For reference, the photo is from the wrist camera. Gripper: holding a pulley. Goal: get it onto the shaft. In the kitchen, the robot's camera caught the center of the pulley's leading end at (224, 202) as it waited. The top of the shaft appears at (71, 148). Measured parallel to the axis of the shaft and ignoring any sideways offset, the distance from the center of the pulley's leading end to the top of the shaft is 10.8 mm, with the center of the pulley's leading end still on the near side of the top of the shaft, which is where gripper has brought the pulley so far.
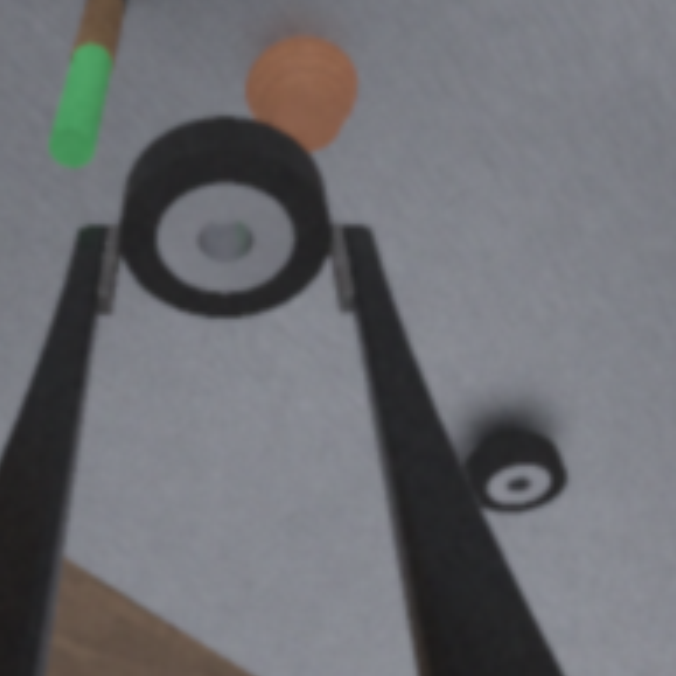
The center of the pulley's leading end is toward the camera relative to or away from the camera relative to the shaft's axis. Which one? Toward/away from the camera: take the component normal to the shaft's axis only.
away
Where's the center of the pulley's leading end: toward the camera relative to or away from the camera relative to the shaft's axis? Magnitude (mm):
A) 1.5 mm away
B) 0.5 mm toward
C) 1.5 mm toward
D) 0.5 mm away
A
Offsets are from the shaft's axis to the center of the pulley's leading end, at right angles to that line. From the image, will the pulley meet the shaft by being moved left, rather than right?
Yes
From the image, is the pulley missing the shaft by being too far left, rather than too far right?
No
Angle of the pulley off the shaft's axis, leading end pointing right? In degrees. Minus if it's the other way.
0
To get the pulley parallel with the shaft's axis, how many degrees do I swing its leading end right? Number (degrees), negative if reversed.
0
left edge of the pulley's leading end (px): (124, 191)
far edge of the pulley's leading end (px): (211, 278)
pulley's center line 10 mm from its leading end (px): (225, 233)
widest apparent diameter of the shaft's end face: 47 px
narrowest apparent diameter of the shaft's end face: 38 px
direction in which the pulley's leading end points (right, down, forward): [-0.01, -0.62, 0.78]
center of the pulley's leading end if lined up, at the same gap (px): (64, 177)
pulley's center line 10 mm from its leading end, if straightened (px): (225, 233)
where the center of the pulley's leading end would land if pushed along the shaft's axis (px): (224, 172)
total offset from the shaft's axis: 31.5 mm
